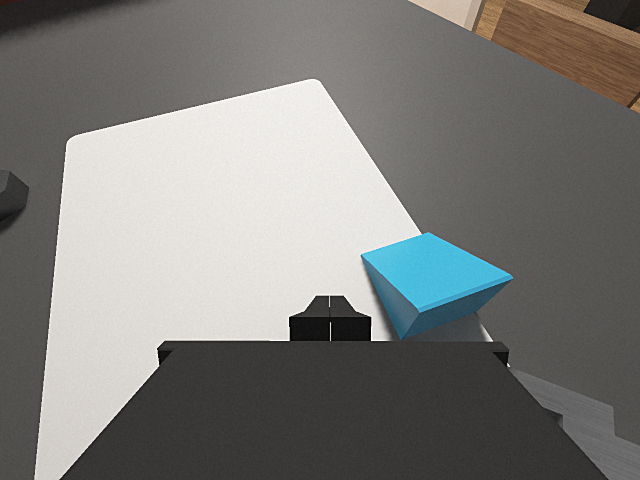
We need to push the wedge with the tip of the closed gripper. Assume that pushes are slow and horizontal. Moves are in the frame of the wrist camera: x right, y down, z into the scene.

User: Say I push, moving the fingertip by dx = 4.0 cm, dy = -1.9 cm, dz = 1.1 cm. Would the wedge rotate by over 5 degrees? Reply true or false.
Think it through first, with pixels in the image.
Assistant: The push goes from (329, 311) to (405, 271).
In the image, it goes mostly right.
The center of mass is at (428, 283).
The push's line passes above the center of mass.
Pushing right, above the center of mass, turns it clockwise.
Answer: true

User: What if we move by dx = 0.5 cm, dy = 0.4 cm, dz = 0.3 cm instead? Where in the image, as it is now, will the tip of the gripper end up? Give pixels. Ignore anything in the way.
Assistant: (338, 318)

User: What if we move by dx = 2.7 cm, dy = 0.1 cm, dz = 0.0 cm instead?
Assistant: (384, 314)

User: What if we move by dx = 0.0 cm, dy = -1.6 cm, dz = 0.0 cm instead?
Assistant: (329, 279)
